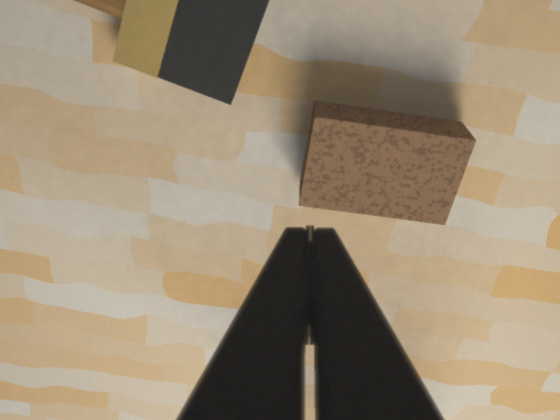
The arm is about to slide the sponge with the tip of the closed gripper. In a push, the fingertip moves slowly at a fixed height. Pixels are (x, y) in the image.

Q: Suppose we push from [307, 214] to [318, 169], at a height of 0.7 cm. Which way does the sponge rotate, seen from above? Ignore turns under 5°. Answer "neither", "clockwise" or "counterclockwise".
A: clockwise
